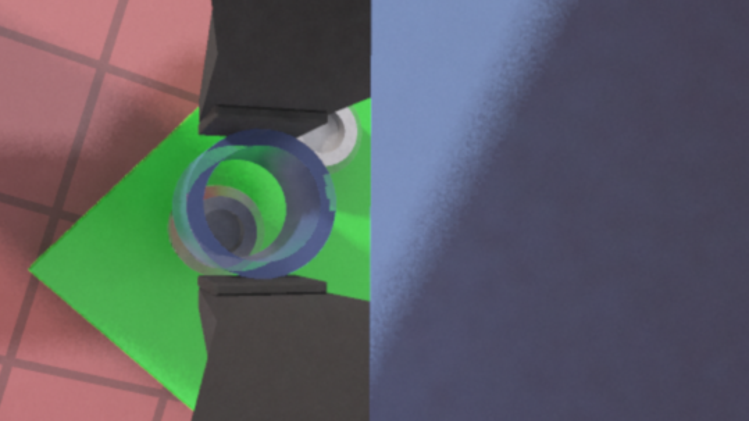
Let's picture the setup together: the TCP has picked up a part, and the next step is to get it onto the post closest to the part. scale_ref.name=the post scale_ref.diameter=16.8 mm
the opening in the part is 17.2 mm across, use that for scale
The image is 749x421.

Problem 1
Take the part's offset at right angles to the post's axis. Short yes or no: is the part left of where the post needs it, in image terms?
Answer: No

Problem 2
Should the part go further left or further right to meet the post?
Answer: left

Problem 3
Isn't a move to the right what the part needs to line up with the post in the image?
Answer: No

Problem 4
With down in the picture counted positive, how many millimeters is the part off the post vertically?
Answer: -4.4 mm

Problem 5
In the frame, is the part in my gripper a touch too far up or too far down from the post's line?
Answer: up

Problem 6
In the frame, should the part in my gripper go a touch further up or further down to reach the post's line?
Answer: down

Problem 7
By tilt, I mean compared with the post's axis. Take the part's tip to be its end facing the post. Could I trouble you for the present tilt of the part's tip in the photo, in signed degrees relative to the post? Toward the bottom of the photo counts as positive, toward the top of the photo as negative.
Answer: +3.7°
